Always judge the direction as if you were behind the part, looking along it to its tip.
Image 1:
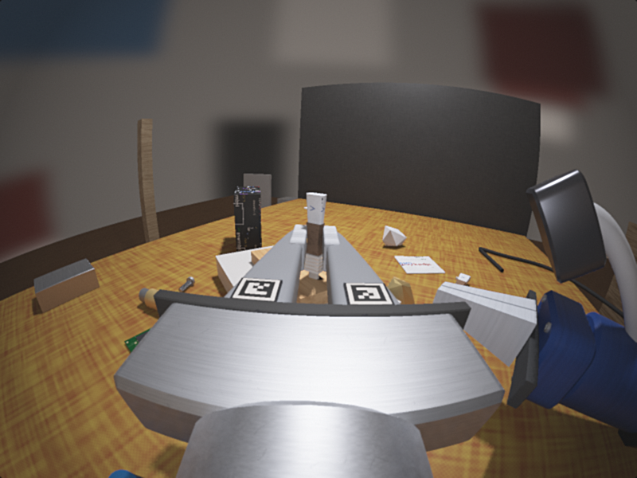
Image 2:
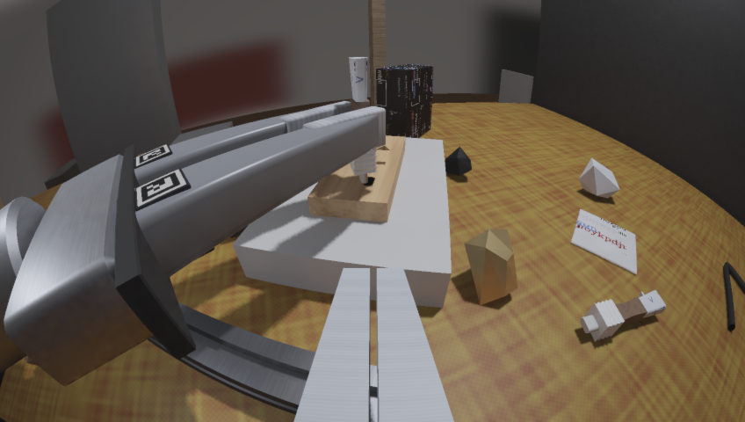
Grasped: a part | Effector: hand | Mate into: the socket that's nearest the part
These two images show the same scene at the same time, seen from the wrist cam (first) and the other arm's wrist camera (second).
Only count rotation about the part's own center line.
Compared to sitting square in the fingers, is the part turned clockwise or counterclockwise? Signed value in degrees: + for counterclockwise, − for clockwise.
-31
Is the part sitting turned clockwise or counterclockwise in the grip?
clockwise
